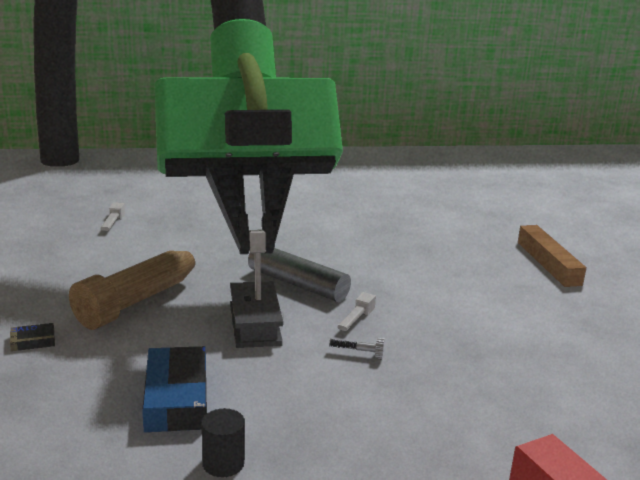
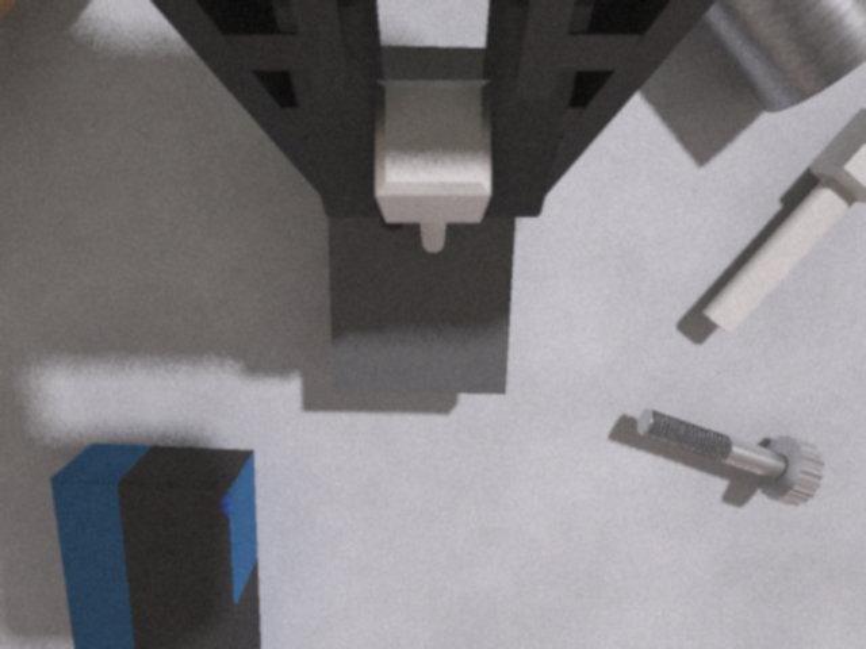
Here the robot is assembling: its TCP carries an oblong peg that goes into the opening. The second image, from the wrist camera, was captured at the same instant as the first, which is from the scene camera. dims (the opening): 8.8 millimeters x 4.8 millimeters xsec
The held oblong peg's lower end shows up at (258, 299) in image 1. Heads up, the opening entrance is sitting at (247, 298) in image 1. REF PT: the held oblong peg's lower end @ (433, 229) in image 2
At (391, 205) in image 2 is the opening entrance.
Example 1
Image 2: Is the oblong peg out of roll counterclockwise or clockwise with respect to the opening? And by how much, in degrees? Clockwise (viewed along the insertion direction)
1 degree counterclockwise

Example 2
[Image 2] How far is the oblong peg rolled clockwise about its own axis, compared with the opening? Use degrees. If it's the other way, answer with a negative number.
-1

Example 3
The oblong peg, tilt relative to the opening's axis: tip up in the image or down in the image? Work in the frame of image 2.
Down

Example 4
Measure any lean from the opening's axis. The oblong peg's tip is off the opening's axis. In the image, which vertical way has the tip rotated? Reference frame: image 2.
Down

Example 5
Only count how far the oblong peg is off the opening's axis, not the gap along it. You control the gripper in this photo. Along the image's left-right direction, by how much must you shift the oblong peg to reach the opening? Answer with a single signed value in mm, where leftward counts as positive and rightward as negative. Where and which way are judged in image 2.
+7.1 mm

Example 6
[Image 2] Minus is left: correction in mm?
-7.1 mm

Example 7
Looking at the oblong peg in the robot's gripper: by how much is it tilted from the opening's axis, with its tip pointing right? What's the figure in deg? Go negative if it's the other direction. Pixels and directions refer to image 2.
0

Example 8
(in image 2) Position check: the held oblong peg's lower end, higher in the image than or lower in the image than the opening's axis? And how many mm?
4.0 mm lower

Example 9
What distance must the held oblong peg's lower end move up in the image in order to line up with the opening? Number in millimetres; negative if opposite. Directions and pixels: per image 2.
4.0
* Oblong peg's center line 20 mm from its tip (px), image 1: (257, 271)
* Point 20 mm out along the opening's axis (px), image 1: (248, 273)
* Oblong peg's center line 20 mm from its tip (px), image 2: (433, 204)
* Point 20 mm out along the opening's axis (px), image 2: (382, 217)
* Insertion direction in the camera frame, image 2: [0.00, -0.28, 0.96]
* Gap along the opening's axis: 1.3 mm
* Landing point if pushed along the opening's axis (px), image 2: (433, 229)
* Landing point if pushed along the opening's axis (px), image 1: (258, 300)

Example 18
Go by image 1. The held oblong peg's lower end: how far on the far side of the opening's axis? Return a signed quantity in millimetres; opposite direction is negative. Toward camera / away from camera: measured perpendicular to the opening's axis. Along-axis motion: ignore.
-3.1

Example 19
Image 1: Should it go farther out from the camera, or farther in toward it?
Farther out from the camera, 3.1 mm.
